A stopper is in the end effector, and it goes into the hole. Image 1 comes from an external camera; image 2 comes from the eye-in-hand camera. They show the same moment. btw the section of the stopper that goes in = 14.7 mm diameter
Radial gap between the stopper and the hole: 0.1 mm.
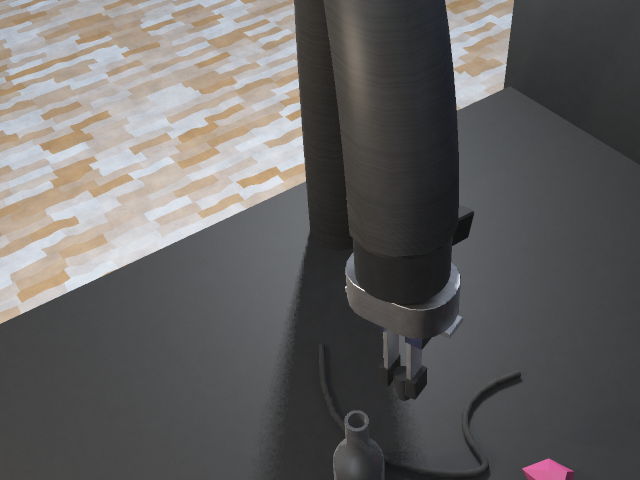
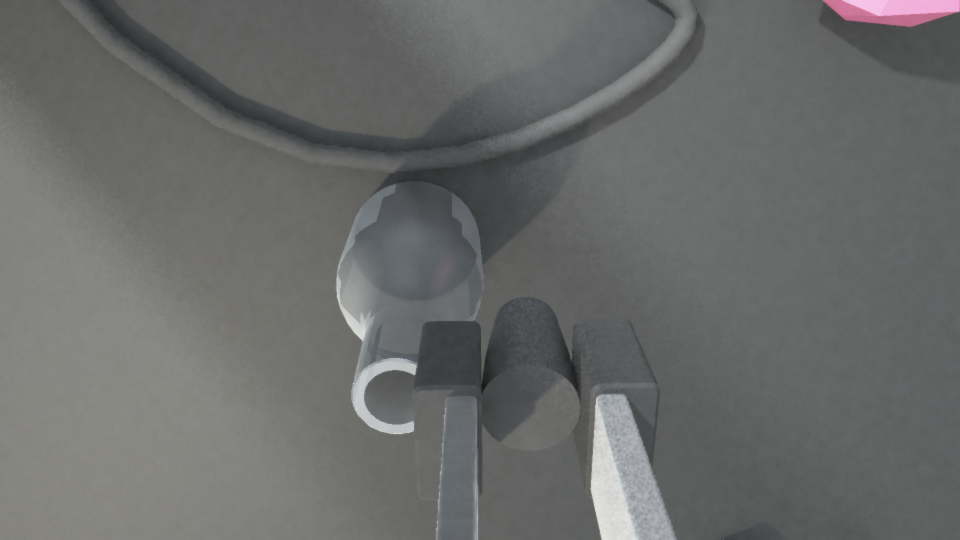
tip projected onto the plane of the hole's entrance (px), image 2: (516, 277)
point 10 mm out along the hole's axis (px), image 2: (392, 423)

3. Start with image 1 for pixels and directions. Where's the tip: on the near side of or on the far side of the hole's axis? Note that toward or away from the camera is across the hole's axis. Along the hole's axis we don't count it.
far side

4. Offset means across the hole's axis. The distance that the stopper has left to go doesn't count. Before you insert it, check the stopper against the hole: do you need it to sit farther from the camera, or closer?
Closer

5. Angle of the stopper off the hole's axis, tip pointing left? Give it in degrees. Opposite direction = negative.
-4

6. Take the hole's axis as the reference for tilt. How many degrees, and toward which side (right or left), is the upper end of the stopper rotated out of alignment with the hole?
4° to the left
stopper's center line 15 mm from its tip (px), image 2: (527, 366)
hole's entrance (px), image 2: (396, 397)
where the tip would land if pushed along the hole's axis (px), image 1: (403, 410)

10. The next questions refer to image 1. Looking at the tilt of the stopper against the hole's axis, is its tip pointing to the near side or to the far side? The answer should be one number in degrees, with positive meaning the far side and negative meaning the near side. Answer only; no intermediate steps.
-2

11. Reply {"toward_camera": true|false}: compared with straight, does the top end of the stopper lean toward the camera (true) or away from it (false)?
{"toward_camera": false}
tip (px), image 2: (525, 325)
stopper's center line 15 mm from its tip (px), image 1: (403, 383)
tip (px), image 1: (404, 394)
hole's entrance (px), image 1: (356, 420)
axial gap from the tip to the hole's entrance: 22.2 mm
